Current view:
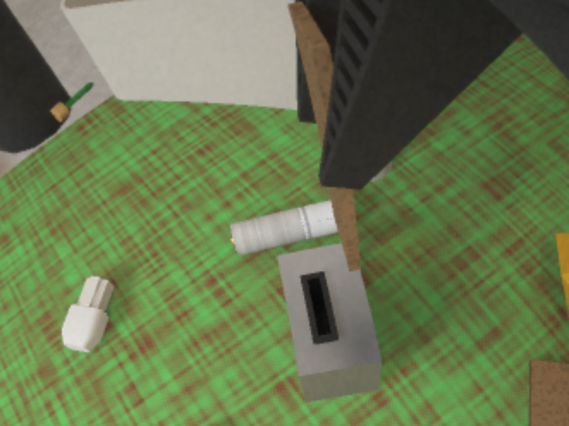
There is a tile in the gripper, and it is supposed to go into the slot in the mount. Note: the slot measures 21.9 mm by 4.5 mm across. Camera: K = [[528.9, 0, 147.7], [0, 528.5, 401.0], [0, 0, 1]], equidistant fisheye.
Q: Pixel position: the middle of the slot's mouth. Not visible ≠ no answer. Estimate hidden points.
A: (319, 305)
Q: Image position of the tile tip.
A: (347, 242)
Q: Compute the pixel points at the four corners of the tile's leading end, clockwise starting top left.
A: (333, 217), (344, 215), (360, 269), (349, 272)
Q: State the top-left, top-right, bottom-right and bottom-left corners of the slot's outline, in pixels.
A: (306, 279), (319, 277), (331, 333), (318, 335)
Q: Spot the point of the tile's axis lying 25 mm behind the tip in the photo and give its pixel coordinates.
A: (338, 179)
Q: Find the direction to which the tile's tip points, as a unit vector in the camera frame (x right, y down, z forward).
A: [0.38, 0.38, 0.84]
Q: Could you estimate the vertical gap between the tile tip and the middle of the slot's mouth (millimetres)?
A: 35
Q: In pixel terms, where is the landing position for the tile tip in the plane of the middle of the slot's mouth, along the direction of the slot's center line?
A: (350, 298)
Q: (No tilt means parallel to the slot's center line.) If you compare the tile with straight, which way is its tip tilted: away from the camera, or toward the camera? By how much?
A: Toward the camera, 6 degrees
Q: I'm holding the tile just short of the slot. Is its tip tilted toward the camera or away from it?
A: Toward the camera.
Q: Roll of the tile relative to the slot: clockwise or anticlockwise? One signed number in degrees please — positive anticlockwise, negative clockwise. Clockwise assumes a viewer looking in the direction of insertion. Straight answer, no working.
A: 0
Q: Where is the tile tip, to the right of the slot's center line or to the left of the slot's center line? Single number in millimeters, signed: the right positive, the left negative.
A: 11
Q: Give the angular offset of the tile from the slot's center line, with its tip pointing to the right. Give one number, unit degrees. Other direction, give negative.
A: 1
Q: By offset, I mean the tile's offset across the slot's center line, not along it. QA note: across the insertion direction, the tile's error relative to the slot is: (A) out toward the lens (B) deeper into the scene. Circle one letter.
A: B
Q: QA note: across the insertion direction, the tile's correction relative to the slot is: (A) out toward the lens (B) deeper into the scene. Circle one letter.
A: A
